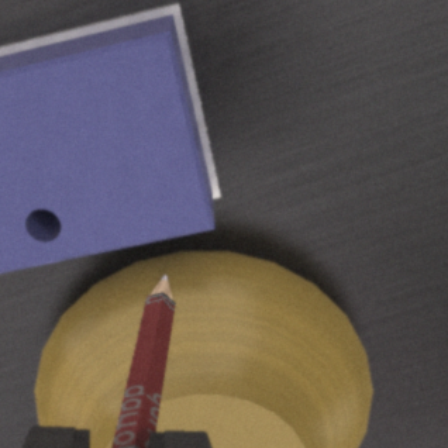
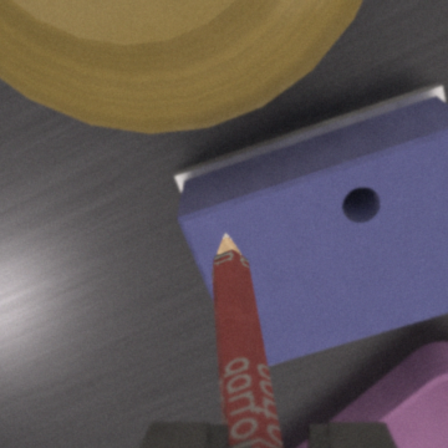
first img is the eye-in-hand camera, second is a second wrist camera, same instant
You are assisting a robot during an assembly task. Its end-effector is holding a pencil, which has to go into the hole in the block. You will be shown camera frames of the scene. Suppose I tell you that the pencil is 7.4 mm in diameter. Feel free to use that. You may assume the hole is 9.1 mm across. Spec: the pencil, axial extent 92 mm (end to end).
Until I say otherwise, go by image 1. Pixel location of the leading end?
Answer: (165, 276)
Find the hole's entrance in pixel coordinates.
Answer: (43, 225)
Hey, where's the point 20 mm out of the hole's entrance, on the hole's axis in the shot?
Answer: (27, 260)
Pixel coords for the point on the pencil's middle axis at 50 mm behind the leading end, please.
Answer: (140, 407)
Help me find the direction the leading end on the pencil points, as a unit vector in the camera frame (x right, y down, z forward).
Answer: [0.05, -0.51, 0.86]
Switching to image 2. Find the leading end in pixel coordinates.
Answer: (225, 235)
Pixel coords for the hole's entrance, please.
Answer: (361, 205)
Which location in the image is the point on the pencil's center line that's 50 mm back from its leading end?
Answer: (244, 385)
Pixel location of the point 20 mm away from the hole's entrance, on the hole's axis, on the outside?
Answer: (379, 240)
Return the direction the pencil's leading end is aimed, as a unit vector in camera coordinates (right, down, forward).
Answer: [-0.11, -0.50, 0.86]
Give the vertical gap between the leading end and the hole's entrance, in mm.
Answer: 19.2 mm
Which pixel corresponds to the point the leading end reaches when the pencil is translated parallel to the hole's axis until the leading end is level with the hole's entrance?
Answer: (226, 201)
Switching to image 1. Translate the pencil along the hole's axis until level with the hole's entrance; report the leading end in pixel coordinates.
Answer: (167, 242)
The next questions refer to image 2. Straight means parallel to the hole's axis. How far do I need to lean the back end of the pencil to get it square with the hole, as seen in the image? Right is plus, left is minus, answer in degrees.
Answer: -3°
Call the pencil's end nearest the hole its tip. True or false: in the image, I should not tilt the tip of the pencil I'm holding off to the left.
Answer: True
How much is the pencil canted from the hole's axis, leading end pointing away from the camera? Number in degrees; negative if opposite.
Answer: -1
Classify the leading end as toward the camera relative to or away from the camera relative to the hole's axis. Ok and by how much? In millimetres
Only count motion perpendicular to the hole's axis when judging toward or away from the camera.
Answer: Toward, 9.4 mm
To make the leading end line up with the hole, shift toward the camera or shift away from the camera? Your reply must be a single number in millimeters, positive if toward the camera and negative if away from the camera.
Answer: -9.4
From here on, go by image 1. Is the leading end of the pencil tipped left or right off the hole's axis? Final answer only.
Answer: Right
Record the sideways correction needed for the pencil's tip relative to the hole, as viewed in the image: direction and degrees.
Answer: Left, 3°
